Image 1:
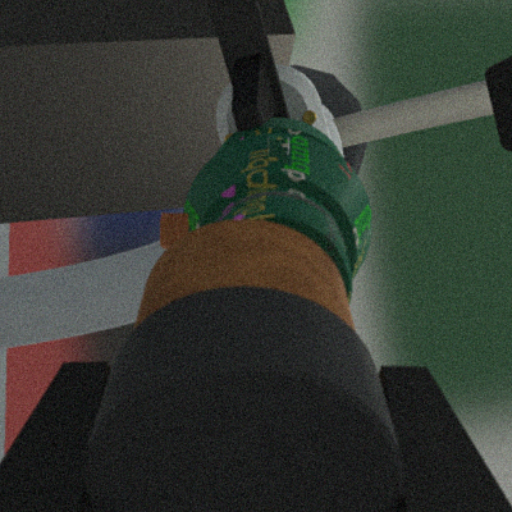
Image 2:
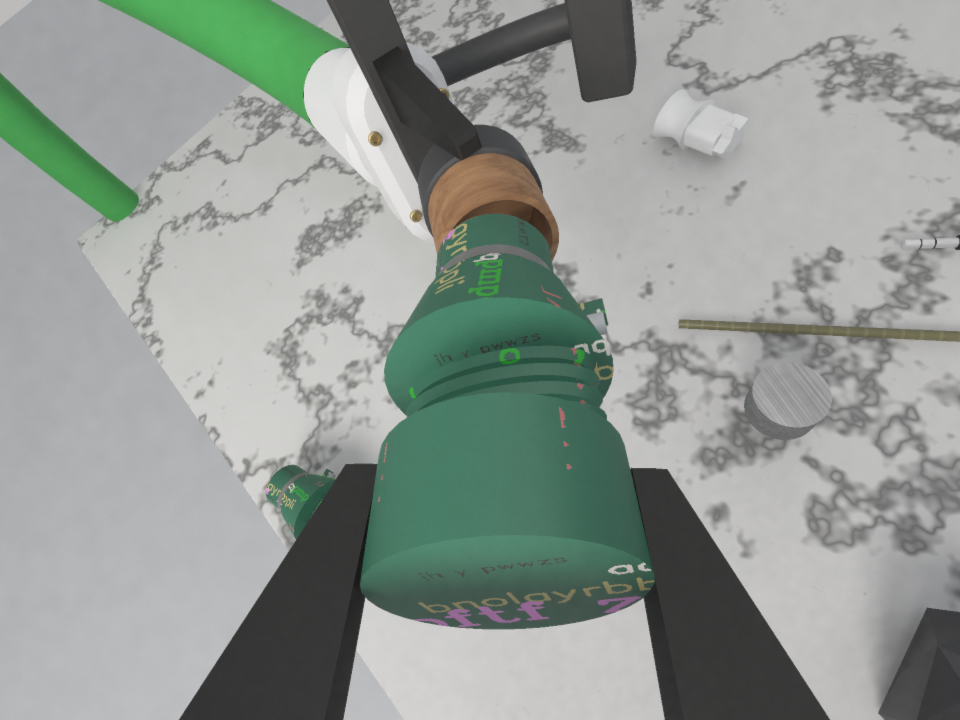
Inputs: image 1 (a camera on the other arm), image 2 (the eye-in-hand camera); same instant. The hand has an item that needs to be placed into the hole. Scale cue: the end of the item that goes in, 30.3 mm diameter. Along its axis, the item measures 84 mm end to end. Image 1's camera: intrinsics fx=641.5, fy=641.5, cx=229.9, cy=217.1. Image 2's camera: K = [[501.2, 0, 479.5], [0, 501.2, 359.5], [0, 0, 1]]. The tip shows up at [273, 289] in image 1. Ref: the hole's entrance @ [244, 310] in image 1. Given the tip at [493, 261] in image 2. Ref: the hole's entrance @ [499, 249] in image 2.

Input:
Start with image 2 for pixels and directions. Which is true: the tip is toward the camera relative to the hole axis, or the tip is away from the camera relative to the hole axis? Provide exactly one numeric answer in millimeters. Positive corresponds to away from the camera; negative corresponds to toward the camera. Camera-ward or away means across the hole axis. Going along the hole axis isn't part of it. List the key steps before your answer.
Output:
Image 2: tip at [493, 261], hole at [499, 249]
Image 1: tip at [273, 289], hole at [244, 310]
Let g be the gap along the axis, d the offset away from image 2's camera, and s the offset to the right in image 2
s ≈ -2.4 mm
In image 2 it looks 2.2 mm out along the axis: 0.62 g + 0.79 d + 0.01 s = 2.2
In image 1 it looks 5.5 mm across the axis (right is positive): -1.0 d - 0.04 s = 5.5
Solving: g = 10.5 mm, d = -5.4 mm
Answer: -5.4

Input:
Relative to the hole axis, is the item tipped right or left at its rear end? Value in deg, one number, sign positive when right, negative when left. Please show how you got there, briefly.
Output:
Tip at [493, 261]
50 mm back along its center line: [499, 415]
If it were straight, that would be at [544, 411]
The difference has a component of 43.4 px left
At about 4.96 px/mm, that's 43.4 / 4.96 = 8.8 mm
Its rear end leans asin(8.8 / 50) = 10° that way, so its tip points right
Answer: -10
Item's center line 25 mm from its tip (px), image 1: [275, 247]
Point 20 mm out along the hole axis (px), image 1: [244, 254]
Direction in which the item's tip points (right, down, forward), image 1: [-0.08, 0.27, -0.96]
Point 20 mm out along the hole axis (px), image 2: [515, 294]
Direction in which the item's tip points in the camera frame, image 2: [0.00, -0.75, 0.66]
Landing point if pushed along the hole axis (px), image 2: [486, 238]
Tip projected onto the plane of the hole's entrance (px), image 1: [275, 321]

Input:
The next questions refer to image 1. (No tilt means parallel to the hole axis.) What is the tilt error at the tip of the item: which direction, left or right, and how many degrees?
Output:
Left, 3°

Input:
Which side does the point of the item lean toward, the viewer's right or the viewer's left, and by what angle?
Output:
The viewer's left, 3°
